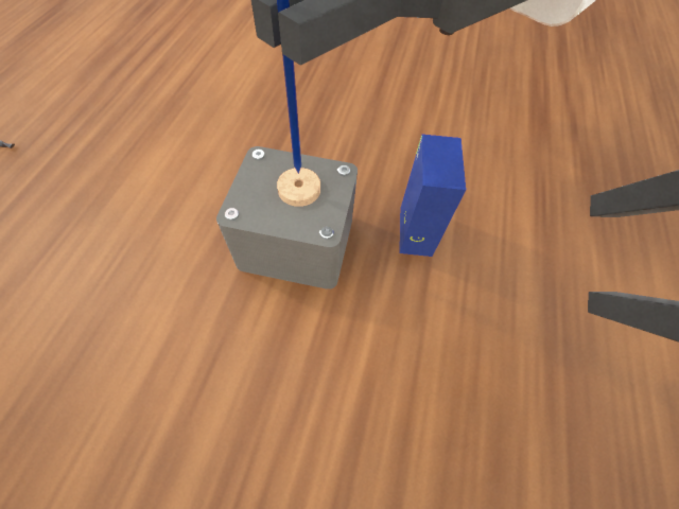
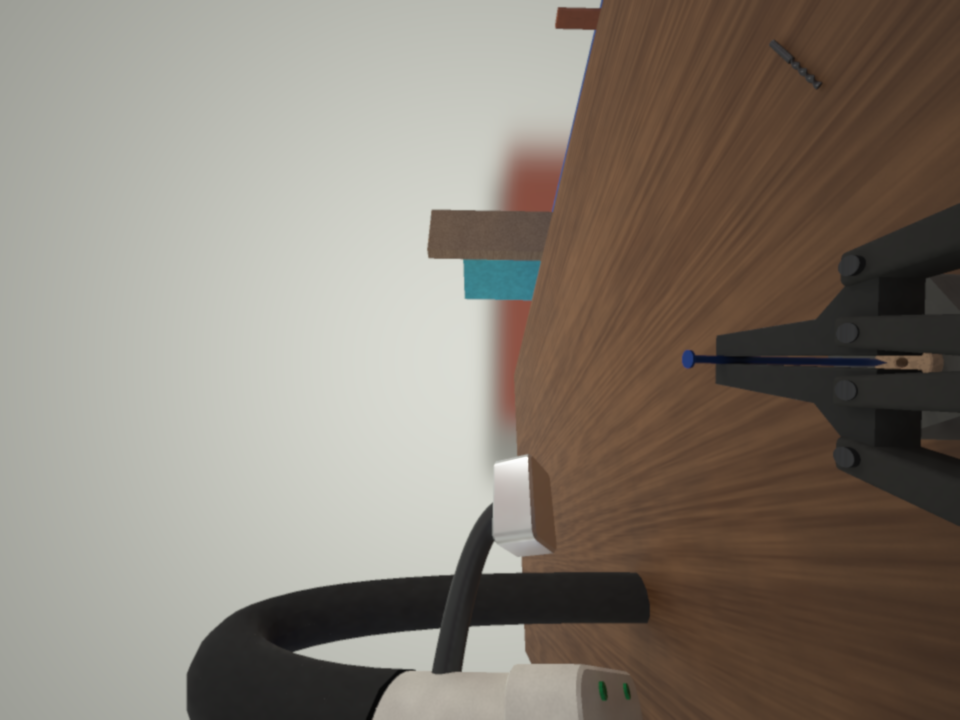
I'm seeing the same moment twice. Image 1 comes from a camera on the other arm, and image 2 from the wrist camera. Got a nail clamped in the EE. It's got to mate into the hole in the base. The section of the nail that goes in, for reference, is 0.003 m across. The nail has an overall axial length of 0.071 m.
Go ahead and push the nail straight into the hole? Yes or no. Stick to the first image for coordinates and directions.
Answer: Yes. It's lined up and straight, so guide it straight in.
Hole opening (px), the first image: [298, 183]
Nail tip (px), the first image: [298, 173]
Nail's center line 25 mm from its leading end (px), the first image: [293, 119]
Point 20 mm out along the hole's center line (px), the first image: [295, 143]
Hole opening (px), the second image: [900, 362]
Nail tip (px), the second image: [886, 362]
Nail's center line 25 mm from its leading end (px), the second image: [816, 361]
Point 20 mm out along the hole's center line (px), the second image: [844, 361]
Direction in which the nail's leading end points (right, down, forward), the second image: [1.00, 0.02, 0.01]
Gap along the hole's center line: 5 mm
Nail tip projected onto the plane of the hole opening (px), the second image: [901, 362]
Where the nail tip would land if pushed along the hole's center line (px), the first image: [299, 183]

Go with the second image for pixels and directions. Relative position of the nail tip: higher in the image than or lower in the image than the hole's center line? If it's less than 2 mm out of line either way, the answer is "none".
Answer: none

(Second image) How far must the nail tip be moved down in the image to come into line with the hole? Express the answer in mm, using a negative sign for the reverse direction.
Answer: 0
